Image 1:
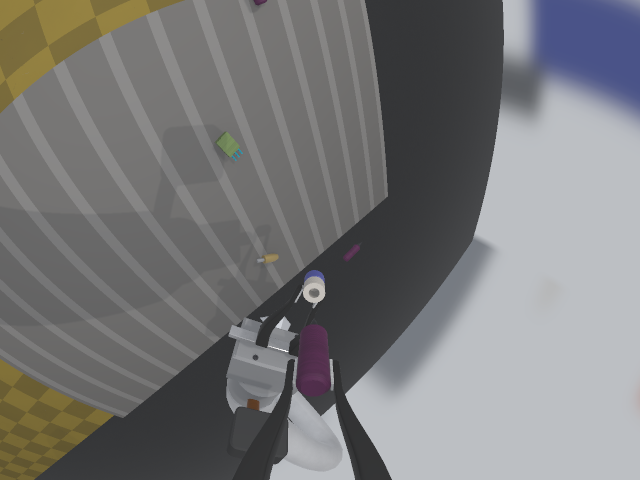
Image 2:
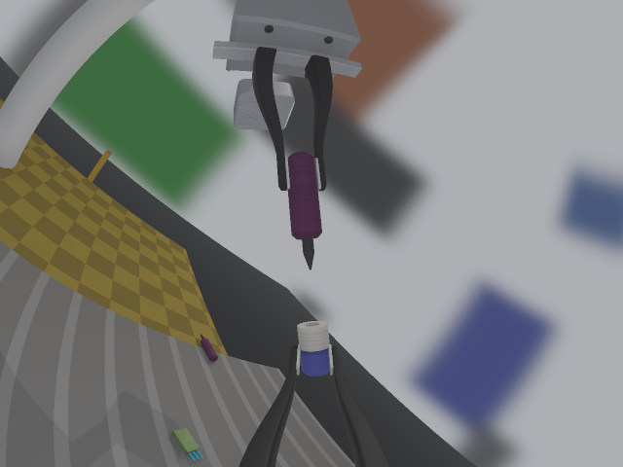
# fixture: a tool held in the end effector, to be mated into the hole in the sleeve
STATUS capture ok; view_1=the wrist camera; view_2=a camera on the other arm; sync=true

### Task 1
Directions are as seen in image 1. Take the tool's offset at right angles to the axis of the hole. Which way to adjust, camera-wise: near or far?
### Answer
Near.

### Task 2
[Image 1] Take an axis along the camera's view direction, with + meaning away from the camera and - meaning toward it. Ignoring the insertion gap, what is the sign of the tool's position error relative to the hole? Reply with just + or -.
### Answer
+
